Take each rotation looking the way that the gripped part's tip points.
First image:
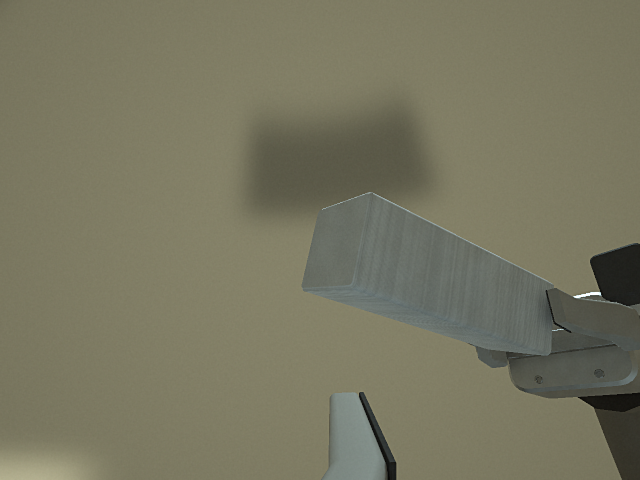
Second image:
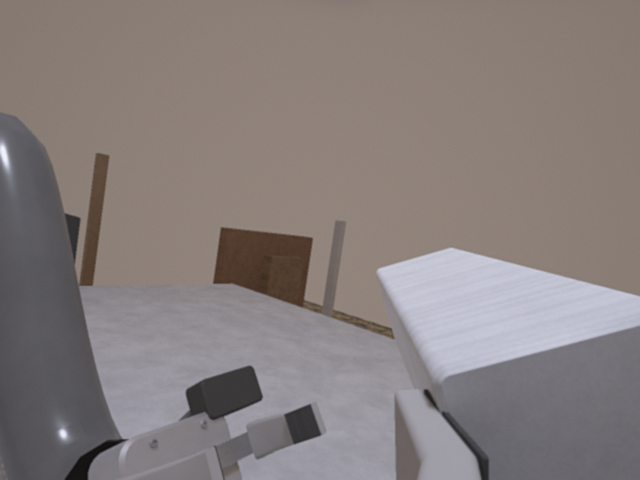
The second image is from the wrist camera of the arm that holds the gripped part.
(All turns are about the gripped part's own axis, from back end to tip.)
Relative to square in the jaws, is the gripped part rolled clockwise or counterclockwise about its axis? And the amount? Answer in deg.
16 degrees counterclockwise
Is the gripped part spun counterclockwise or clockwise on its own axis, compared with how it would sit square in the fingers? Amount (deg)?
16 degrees counterclockwise
